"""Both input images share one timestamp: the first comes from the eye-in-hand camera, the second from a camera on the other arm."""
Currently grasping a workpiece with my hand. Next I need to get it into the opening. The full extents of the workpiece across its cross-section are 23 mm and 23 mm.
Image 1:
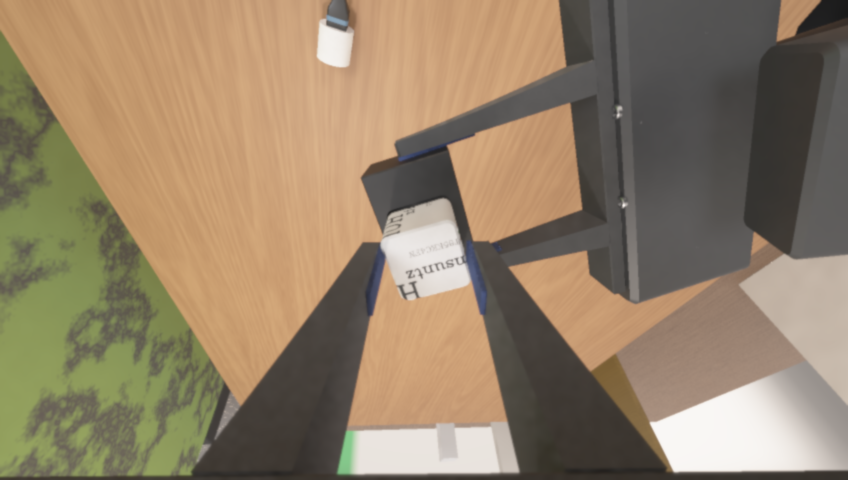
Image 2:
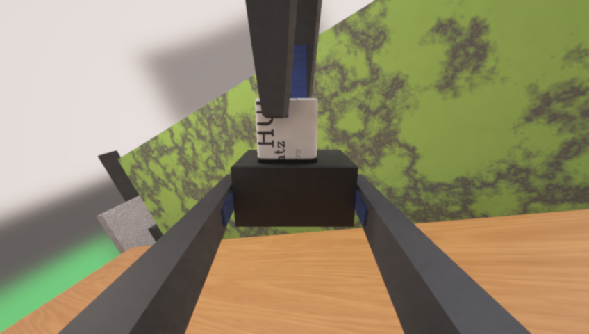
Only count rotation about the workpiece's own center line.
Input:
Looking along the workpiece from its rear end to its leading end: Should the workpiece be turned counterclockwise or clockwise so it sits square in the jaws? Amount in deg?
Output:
clockwise, 16 degrees

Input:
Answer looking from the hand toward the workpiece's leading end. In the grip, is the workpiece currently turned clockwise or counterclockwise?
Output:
counterclockwise

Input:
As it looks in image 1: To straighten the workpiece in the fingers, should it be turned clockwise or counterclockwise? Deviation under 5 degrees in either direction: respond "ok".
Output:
clockwise
